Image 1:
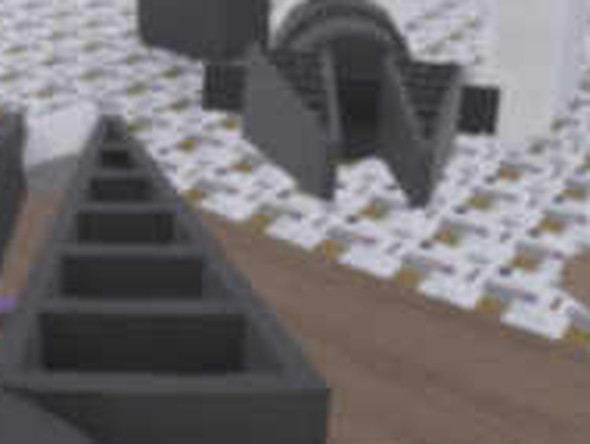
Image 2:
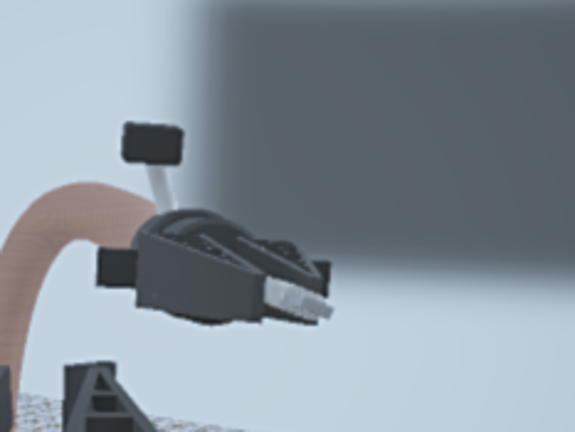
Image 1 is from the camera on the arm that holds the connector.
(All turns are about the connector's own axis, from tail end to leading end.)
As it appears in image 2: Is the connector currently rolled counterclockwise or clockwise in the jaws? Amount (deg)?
clockwise, 19 deg

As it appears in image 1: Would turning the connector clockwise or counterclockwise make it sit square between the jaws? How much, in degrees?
clockwise, 19 deg

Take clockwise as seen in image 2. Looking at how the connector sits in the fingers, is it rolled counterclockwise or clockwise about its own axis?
clockwise

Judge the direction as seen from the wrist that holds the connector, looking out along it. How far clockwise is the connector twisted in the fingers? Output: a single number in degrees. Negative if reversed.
-19
